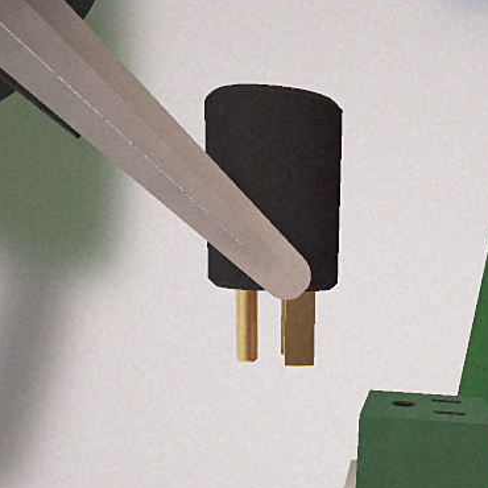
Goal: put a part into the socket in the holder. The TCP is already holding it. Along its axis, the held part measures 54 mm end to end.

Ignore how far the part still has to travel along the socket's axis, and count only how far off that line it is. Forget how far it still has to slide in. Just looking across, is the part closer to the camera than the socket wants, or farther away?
closer
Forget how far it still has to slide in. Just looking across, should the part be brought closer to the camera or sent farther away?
farther away
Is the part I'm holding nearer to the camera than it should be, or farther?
It's nearer than it should be.
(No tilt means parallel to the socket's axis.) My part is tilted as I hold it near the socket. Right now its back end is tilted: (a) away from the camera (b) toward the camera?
b
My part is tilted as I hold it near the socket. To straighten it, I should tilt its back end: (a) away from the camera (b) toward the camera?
a
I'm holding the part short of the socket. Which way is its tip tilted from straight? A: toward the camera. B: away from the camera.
B
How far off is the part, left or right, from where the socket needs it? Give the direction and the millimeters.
36.8 mm left
